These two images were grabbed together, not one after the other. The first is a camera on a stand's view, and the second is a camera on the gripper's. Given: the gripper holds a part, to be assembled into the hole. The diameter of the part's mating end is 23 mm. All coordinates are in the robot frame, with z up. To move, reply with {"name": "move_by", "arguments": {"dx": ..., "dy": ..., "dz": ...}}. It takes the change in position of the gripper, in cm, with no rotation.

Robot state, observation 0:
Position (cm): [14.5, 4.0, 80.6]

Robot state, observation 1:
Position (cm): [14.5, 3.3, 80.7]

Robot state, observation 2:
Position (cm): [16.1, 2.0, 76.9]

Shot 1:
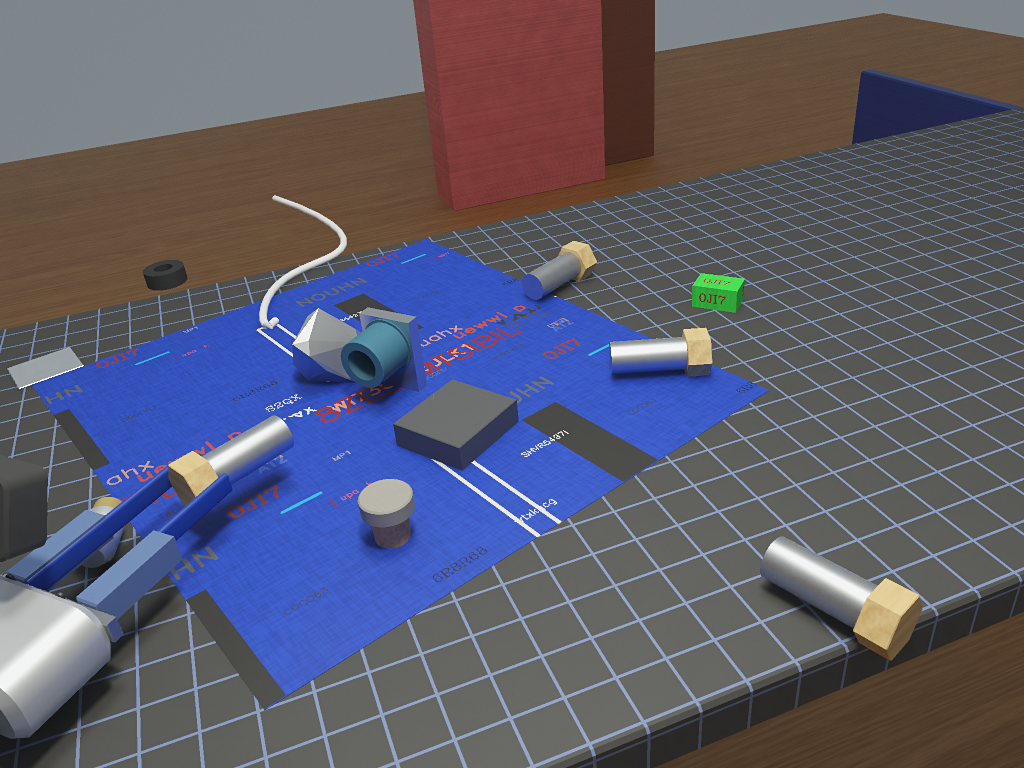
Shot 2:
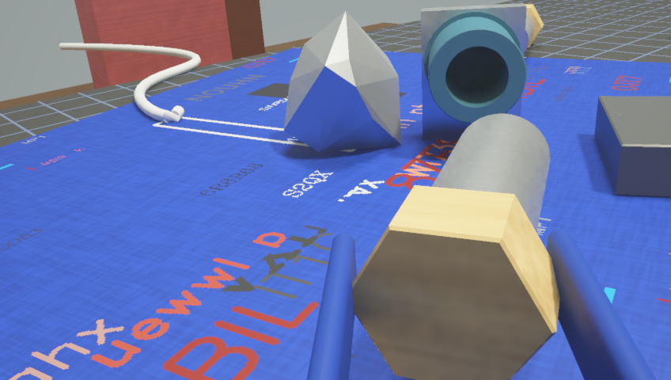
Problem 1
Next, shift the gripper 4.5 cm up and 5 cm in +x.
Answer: {"name": "move_by", "arguments": {"dx": 5.0, "dy": 0.0, "dz": 4.5}}
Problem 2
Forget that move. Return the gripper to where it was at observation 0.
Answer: {"name": "move_by", "arguments": {"dx": -1.6, "dy": 2.0, "dz": 3.7}}
